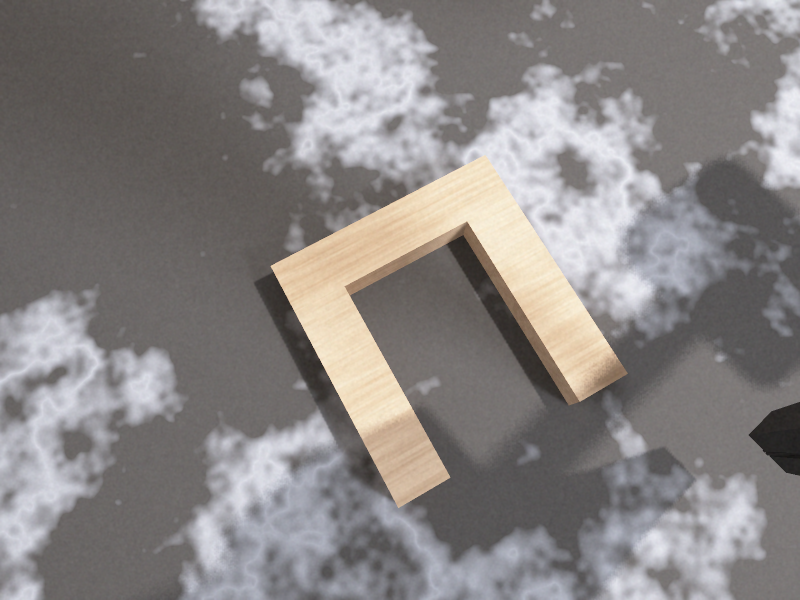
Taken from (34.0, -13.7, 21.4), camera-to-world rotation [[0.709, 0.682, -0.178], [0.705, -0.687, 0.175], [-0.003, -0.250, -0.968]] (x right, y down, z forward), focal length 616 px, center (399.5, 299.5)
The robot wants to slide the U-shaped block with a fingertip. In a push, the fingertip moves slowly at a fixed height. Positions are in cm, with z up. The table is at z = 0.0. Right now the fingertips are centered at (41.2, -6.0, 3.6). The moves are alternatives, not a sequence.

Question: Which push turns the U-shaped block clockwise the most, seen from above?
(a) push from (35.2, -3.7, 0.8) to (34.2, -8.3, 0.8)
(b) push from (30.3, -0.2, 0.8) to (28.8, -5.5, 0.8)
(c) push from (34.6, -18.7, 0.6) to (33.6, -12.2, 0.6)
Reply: (a)
